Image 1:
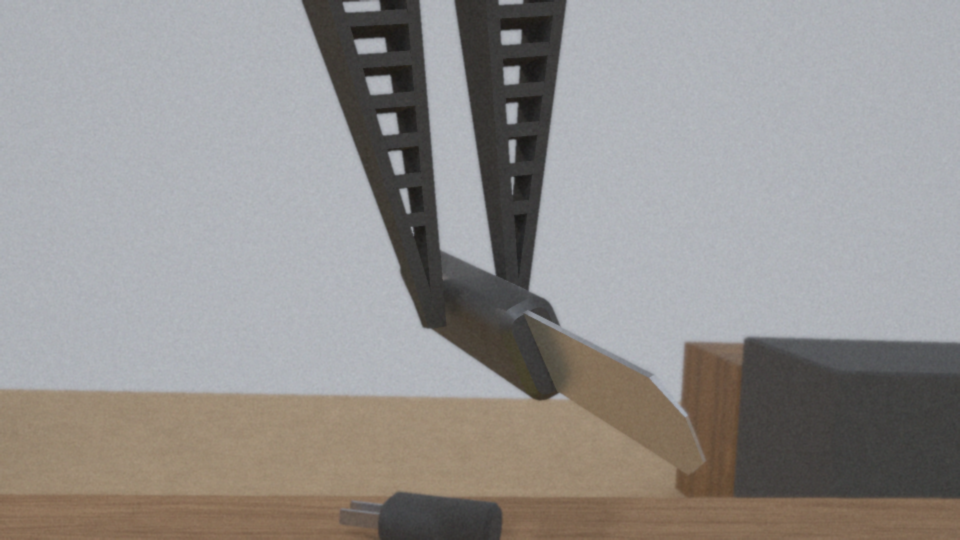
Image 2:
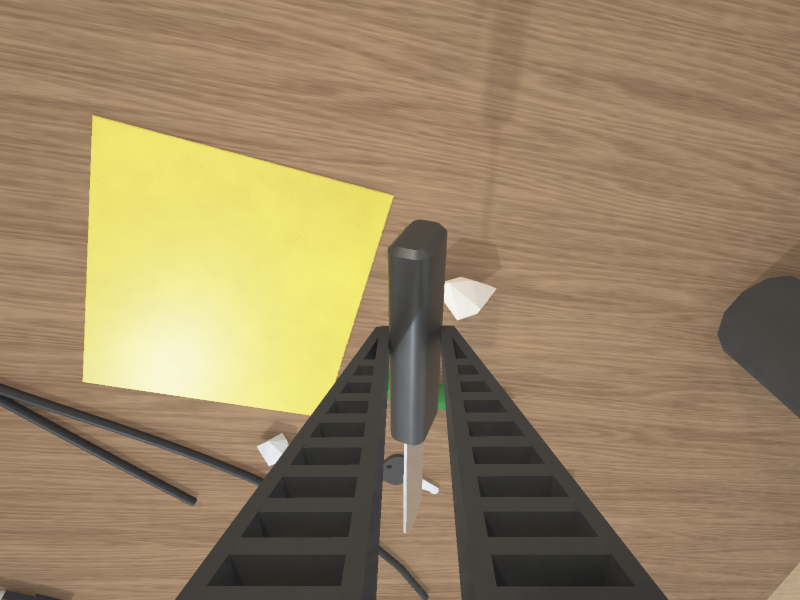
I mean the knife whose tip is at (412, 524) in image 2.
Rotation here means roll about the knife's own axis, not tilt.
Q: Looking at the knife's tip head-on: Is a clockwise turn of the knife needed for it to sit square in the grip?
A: Yes
